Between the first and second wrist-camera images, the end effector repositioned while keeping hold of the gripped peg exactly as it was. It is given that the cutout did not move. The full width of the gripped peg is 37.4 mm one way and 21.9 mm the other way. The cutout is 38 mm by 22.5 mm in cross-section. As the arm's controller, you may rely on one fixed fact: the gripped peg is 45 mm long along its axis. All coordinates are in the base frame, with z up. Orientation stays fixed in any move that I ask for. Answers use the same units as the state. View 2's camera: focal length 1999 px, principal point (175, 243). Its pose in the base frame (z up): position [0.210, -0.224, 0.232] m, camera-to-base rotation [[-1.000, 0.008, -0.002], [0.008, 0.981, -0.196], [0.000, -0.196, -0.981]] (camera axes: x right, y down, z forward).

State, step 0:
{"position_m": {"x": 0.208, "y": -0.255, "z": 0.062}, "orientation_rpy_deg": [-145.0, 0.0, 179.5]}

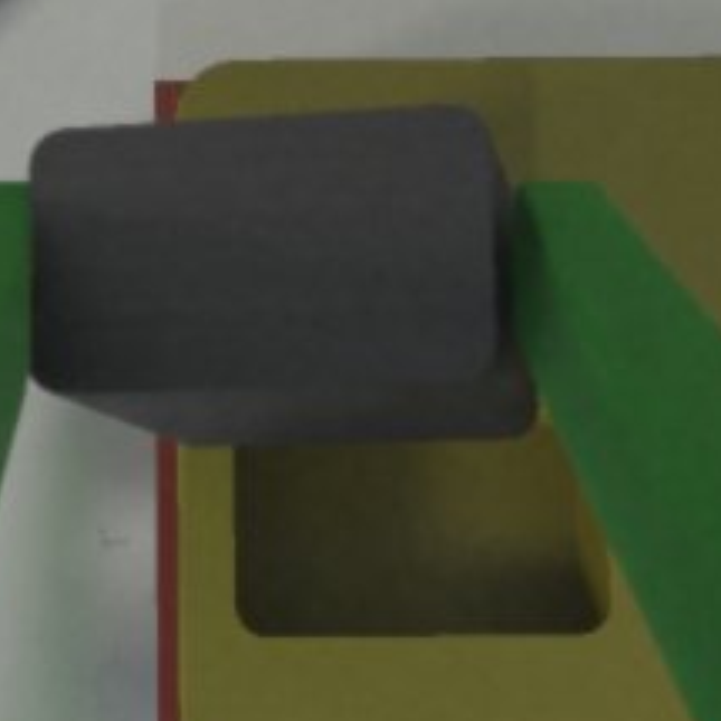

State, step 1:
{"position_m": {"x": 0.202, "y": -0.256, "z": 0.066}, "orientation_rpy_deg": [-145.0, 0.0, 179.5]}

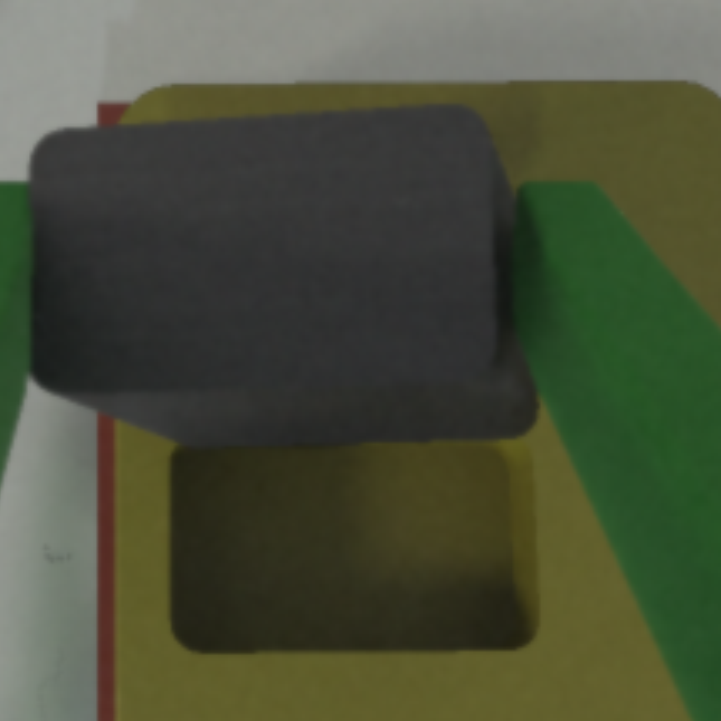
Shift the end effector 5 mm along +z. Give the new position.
{"x": 0.202, "y": -0.256, "z": 0.071}
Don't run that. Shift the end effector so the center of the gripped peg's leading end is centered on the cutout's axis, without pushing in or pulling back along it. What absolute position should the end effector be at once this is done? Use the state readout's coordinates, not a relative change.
{"x": 0.201, "y": -0.236, "z": 0.066}
